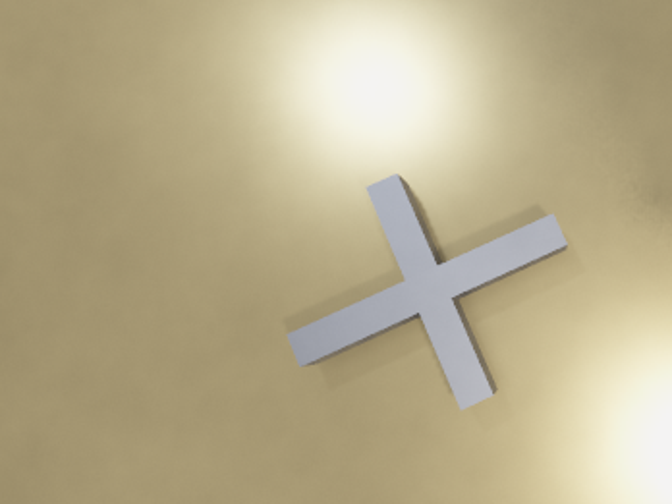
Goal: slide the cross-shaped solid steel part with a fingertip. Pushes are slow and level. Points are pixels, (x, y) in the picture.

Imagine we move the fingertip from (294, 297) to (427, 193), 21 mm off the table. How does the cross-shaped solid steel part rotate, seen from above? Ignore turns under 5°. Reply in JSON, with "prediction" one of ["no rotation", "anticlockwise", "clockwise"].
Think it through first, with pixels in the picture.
In the picture, it goes mostly right.
The center of mass is at (432, 290).
The push's line passes above the center of mass.
Pushing right, above the center of mass, turns it clockwise.
Answer: {"prediction": "clockwise"}
